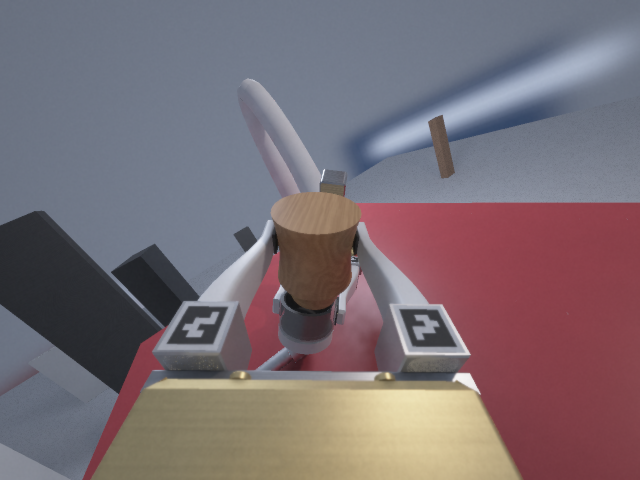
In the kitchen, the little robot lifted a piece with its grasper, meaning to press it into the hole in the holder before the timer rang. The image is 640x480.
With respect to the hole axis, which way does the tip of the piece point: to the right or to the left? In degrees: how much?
right, 4°

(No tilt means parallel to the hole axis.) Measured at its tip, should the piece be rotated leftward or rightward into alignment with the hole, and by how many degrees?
Leftward, 4°

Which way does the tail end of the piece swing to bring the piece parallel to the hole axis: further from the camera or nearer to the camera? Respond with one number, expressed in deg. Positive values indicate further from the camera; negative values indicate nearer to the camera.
18

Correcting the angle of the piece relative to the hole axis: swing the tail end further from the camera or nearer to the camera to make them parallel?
further
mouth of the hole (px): (309, 298)
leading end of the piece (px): (314, 291)
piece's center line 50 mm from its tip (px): (315, 229)
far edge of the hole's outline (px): (310, 286)
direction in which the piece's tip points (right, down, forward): [-0.03, 0.82, 0.57]
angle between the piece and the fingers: 90°
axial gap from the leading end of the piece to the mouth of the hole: 5.8 mm
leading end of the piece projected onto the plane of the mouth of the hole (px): (313, 298)
